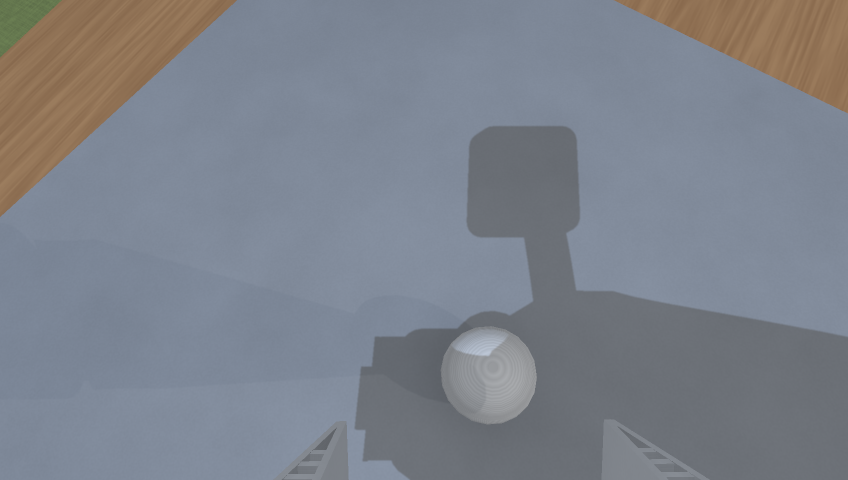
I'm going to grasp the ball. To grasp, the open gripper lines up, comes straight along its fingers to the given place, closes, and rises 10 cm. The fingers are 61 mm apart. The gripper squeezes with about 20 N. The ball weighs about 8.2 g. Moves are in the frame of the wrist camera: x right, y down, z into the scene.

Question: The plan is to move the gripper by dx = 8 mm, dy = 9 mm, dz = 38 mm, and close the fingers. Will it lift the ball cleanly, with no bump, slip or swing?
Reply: No.

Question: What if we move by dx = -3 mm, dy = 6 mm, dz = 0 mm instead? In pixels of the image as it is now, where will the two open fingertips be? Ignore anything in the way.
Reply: [334, 474] and [589, 473]

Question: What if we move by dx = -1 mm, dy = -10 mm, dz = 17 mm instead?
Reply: [354, 389] and [578, 388]

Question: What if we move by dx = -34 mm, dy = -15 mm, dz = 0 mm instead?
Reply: [205, 389] and [459, 387]

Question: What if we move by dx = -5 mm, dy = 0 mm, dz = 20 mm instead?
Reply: [341, 423] and [561, 421]
